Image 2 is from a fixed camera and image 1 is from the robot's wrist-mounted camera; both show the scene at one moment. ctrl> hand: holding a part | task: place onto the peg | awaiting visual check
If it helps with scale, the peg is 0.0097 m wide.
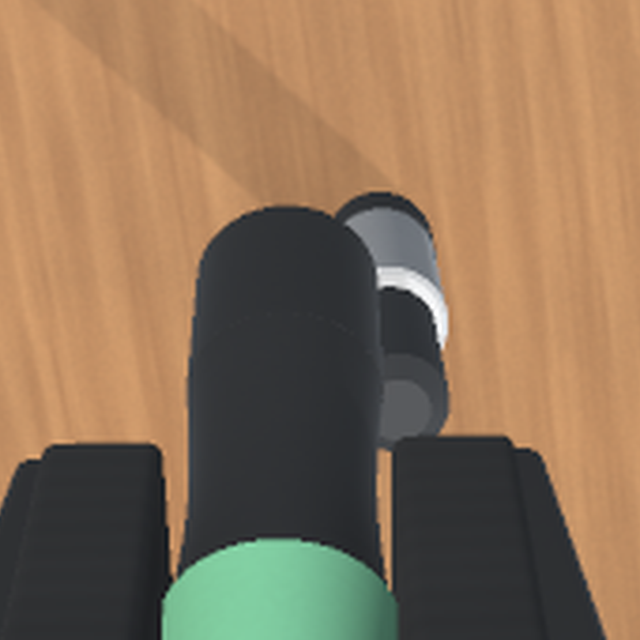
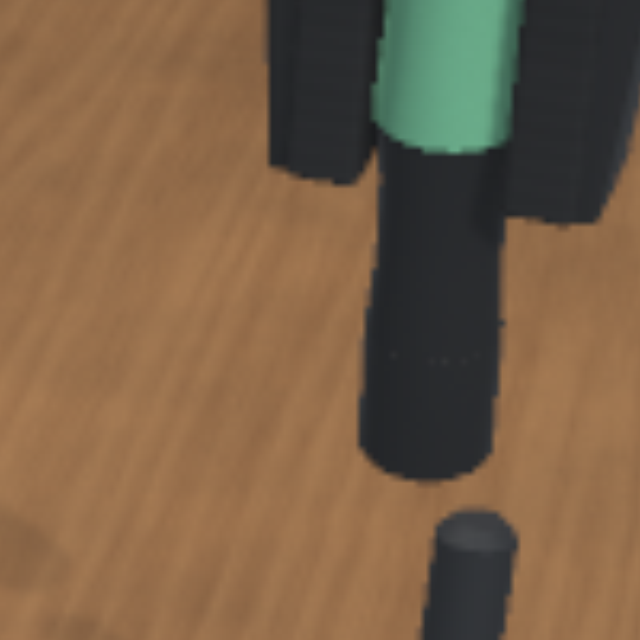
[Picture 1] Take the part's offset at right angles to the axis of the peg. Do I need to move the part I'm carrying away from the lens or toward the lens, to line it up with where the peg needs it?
I need to move it away from the lens.

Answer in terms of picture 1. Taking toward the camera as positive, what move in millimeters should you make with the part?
-13 mm

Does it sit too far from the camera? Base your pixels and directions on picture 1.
No.

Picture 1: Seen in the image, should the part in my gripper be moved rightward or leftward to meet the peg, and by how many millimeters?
Rightward, 10 mm

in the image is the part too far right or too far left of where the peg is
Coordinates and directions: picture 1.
too far left

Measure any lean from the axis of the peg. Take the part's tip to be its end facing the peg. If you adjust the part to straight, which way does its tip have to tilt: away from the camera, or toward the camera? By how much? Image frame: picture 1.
Away from the camera, 15 degrees
